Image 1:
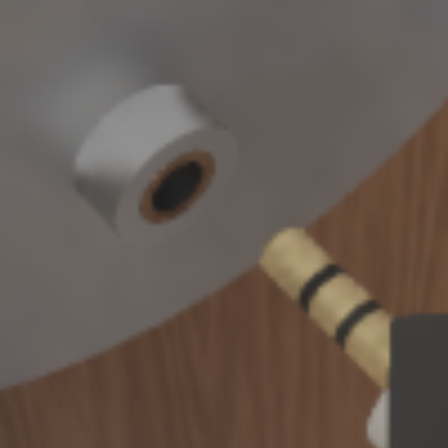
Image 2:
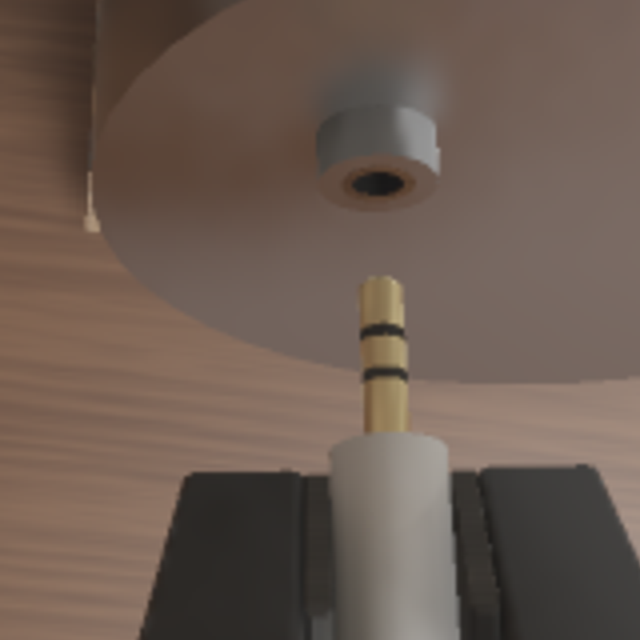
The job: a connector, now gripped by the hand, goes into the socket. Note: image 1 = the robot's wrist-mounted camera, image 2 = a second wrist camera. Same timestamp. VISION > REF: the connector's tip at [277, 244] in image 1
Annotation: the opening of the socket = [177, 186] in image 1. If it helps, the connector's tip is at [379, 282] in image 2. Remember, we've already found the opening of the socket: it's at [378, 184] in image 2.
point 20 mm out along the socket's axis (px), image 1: [377, 390]
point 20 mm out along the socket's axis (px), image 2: [388, 418]
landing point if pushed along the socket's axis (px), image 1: [201, 168]
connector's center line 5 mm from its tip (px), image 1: [327, 294]

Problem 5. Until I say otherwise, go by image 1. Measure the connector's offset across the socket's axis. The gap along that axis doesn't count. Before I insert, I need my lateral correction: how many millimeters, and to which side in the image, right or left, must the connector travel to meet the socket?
1.9 mm, left

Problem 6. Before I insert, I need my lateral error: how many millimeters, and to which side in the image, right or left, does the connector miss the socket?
1.9 mm, right
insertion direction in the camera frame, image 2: [-0.01, -0.86, 0.51]
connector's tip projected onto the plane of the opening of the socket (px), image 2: [376, 195]
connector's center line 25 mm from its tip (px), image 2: [395, 598]
